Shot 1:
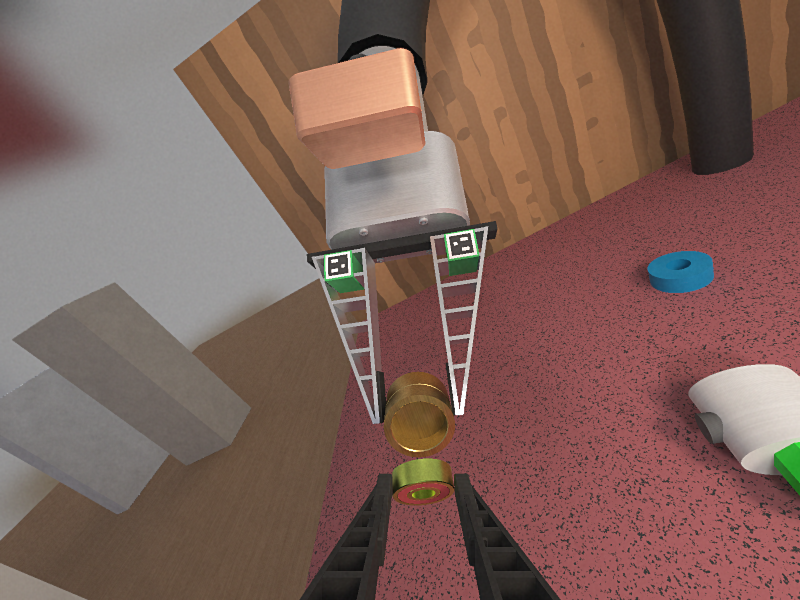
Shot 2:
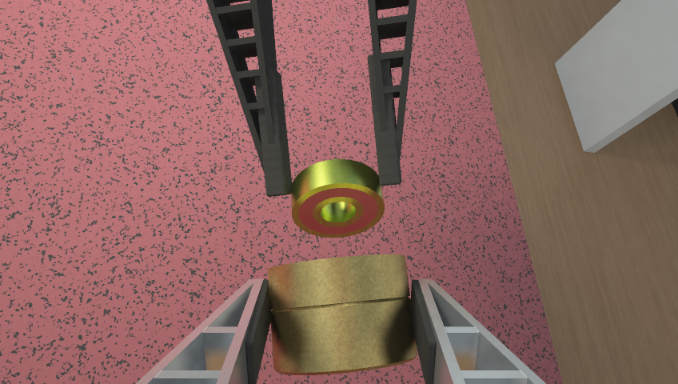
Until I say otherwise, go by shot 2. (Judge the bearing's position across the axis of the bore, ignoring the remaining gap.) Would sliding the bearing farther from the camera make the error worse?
Yes
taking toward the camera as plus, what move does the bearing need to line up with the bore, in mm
+11.8 mm
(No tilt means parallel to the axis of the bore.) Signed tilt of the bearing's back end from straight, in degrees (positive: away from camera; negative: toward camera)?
+25°
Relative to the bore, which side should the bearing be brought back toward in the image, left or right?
Left
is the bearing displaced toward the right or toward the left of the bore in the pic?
toward the right
